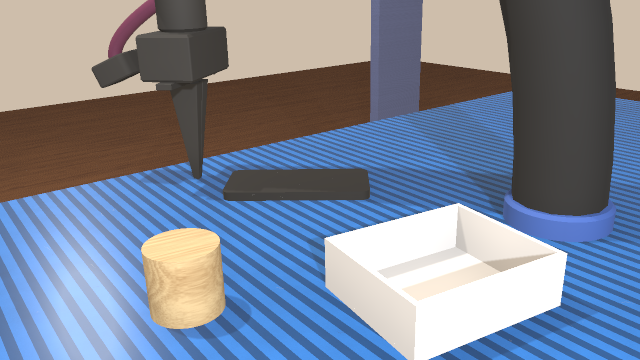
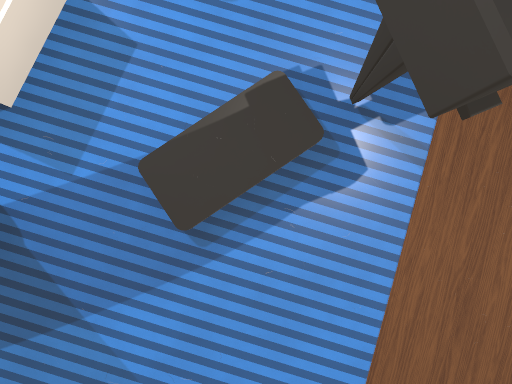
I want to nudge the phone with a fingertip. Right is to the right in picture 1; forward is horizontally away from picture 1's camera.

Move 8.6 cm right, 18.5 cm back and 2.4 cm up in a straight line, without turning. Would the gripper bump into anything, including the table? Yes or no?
No
